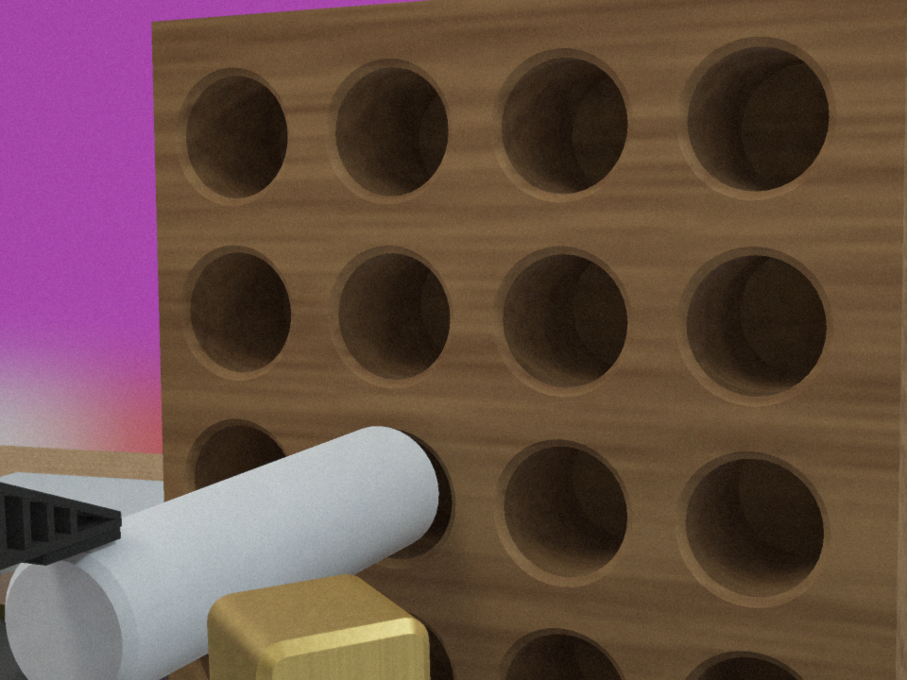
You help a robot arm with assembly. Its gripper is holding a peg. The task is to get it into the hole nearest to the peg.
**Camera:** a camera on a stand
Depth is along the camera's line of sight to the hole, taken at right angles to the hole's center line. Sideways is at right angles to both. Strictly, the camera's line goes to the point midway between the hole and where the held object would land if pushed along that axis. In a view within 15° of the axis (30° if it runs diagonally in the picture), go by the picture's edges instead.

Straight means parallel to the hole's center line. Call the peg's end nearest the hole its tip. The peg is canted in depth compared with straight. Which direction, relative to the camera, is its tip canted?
Toward the camera
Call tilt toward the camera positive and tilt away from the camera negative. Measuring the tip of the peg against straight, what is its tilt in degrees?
+2°
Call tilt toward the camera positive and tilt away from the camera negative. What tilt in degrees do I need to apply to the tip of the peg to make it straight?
-2°
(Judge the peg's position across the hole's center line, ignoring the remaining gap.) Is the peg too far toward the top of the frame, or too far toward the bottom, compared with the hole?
Too far toward the top
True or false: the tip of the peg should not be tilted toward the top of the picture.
True
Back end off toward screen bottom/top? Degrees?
Toward screen bottom, 2°
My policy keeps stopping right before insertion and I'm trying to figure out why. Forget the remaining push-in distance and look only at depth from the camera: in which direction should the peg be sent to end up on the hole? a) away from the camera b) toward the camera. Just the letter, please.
a
